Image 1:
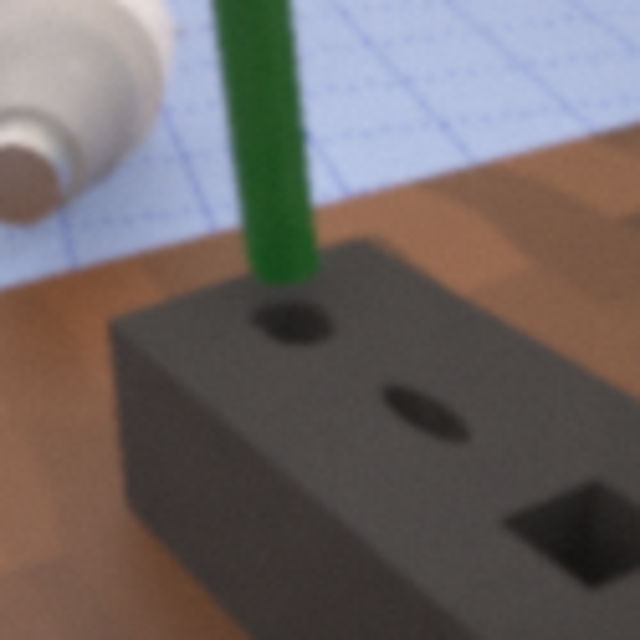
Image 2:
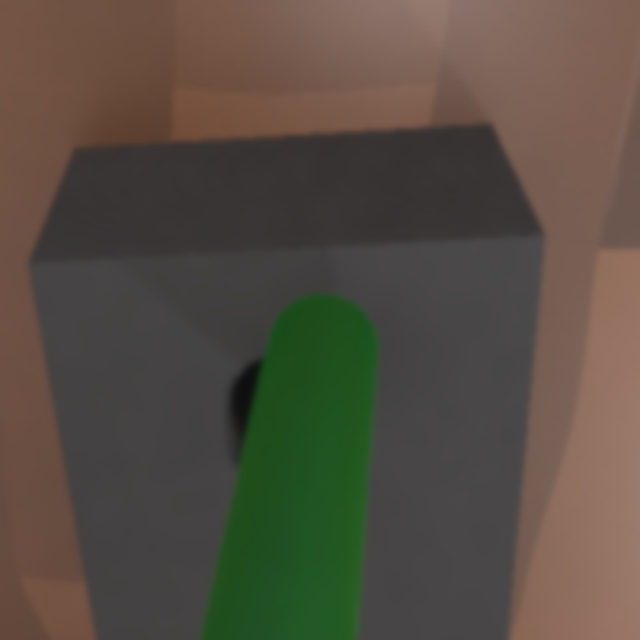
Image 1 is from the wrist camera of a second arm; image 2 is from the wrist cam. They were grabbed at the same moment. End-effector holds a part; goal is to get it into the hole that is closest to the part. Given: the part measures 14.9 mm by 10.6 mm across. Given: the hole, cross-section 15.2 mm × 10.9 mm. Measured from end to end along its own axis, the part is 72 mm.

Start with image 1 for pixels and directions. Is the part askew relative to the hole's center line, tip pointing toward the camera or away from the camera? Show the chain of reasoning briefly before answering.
If it were straight, the part would be seen about 63° from end-on
It's seen about 60° from end-on
Its tail end leans 63 - 60 = 3° toward the camera, so its tip points away from the camera
Final answer: Away

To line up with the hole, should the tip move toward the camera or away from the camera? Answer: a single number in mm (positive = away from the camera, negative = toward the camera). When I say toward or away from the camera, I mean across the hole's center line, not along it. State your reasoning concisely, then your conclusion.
Image 1: tip at (281,262), hole at (292,320)
Image 2: tip at (317,368), hole at (282,426)
Let g be the gap along the axis, d the offset away from image 1's camera, and s the offset to the right in image 1
s ≈ -1.5 mm
In image 1 it looks 9.6 mm out along the axis: 0.87 g + 0.49 d = 9.6
In image 2 it looks -5.4 mm out along the axis: 0.45 g - 0.77 d + 0.46 s = -5.4
Solving: g = 5.7 mm, d = 9.5 mm
Final answer: -9.5

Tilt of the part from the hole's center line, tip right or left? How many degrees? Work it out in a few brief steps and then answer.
Tip at (281,262)
30 mm back along its center line: (261,92)
If it were straight, that would be at (277,86)
The difference has a component of 15.7 px left
At about 6.71 px/mm, that's 15.7 / 6.71 = 2.3 mm
Its tail end leans asin(2.3 / 30) = 4° that way, so its tip points right
Final answer: 4 degrees right

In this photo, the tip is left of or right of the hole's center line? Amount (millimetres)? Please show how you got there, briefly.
Tip at (281,262), hole at (292,320)
Gap along the axis ≈ 5.7 mm
Pushed straight in, it lands at (282,292)
Its miss has a component of 9.5 px left
Scale that way ≈ 6.3 px/mm
Offset = 9.5 / 6.3 = 1.5 mm
Final answer: 1.5 mm left

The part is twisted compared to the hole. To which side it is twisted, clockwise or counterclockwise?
Clockwise

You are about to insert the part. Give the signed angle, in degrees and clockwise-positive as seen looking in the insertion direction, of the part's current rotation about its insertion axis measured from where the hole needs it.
+15°
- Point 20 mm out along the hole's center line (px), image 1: (290,206)
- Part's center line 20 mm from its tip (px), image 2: (302,470)
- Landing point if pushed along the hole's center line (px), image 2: (316,344)
